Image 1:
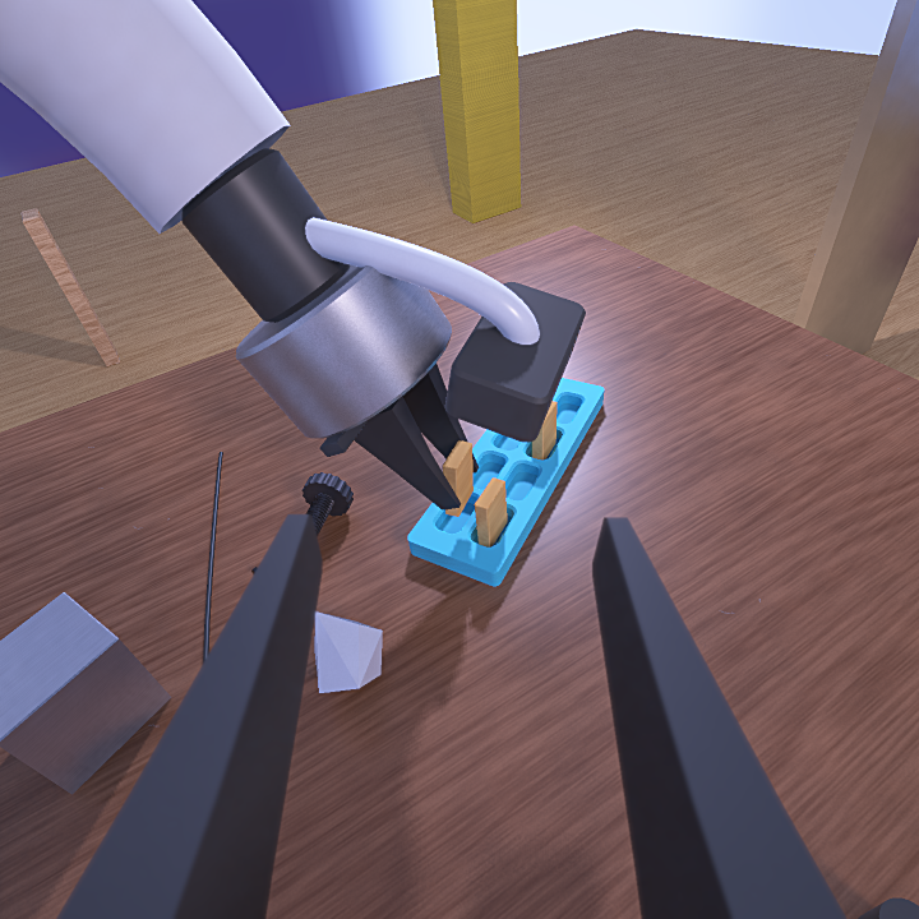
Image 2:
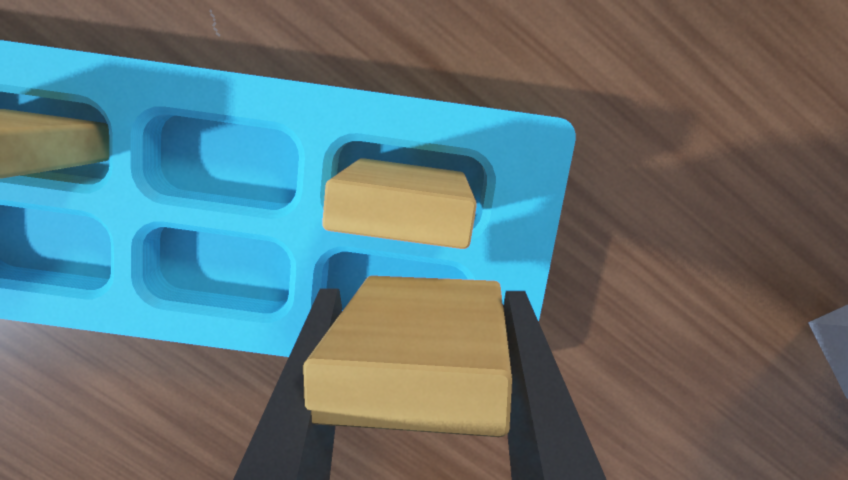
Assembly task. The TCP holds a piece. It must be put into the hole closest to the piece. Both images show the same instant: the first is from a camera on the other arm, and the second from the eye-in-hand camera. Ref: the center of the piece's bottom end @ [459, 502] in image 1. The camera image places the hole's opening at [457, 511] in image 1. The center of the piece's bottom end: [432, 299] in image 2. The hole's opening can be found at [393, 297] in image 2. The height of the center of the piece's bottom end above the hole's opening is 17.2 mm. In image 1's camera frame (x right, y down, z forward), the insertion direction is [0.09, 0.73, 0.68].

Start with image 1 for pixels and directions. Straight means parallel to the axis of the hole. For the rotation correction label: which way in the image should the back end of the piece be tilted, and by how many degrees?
Left, 3.7°

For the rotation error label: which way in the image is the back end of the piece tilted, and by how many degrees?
Right, 3.7°

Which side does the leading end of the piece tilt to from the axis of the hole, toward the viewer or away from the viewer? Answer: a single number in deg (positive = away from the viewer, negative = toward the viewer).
-3.5

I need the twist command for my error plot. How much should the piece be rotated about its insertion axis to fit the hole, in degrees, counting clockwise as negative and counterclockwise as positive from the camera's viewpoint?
-7.1°

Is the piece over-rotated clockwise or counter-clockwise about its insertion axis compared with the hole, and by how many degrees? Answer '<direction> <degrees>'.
counter-clockwise 7.1

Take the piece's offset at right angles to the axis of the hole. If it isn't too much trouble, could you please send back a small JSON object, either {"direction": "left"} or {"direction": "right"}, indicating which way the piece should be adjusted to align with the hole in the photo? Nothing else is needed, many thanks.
{"direction": "left"}

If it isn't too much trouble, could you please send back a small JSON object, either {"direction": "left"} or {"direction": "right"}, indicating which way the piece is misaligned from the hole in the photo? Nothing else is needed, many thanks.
{"direction": "right"}

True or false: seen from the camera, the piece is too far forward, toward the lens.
True

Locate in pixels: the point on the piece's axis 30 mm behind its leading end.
[457, 457]

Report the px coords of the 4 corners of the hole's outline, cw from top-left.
[457, 489], [481, 497], [456, 534], [431, 525]

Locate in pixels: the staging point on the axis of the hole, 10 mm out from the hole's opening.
[455, 498]

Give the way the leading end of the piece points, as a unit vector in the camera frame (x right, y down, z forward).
[0.03, 0.78, 0.63]

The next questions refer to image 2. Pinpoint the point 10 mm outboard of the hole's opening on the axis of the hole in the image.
[389, 317]

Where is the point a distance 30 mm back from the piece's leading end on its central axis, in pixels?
[408, 388]

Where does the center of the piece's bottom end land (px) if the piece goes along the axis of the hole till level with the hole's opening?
[433, 268]

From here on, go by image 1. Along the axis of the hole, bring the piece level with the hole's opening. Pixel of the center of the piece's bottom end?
[462, 523]

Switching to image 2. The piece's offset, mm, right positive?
7 mm
